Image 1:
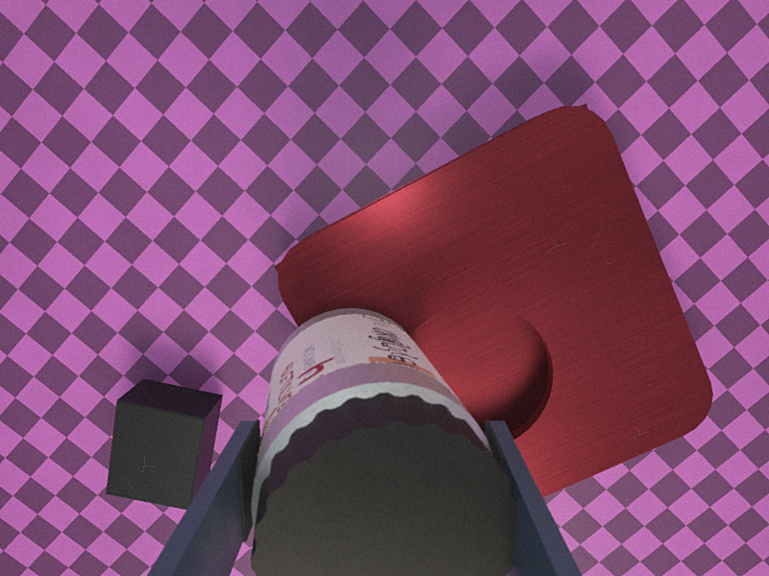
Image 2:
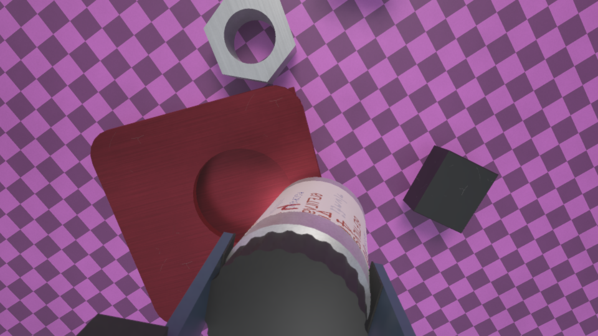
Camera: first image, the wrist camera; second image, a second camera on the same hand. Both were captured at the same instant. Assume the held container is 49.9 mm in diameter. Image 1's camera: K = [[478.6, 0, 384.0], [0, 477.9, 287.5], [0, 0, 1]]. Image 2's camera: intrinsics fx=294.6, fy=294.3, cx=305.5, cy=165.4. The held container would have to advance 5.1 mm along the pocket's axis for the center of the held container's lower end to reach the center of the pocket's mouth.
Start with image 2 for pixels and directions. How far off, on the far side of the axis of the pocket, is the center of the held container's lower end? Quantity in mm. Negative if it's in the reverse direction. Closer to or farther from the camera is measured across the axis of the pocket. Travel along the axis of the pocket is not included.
1.5
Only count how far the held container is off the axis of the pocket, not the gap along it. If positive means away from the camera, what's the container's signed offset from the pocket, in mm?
+1.5 mm
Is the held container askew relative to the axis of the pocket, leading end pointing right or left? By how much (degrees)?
10 deg right
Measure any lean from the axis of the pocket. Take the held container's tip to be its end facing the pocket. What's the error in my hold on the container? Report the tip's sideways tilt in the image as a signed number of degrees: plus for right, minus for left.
10°
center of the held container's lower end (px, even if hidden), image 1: (348,380)
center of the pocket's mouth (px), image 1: (473,380)
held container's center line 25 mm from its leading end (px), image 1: (356,413)
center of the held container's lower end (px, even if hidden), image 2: (318,221)
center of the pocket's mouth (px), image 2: (242,197)
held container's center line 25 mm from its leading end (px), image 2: (311,242)
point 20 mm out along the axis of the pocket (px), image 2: (234,211)
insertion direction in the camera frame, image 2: [0.00, -0.21, 0.98]
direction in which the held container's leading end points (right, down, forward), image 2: [0.17, -0.20, 0.97]
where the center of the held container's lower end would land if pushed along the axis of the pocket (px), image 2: (317,217)
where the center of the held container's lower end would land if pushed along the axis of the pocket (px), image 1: (349,374)
